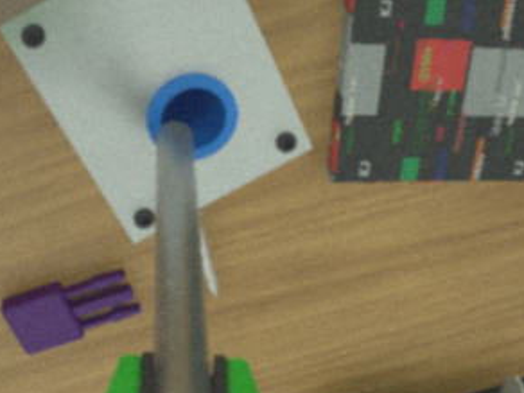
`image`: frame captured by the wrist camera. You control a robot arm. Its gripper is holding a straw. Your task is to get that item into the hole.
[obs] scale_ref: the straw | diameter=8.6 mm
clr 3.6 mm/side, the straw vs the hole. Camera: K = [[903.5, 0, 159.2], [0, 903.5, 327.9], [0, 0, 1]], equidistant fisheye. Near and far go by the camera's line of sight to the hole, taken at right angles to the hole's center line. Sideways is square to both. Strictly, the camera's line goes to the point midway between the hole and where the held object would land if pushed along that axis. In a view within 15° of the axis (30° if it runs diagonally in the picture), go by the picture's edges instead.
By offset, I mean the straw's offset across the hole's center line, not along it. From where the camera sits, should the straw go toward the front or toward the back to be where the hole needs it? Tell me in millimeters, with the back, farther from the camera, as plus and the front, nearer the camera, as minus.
-1.2 mm

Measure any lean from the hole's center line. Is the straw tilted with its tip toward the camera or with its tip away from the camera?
It's tilted 8° with its tip away from the camera.

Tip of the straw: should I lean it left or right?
Left.

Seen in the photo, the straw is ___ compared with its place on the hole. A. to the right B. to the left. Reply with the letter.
B

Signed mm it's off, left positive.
6.2 mm
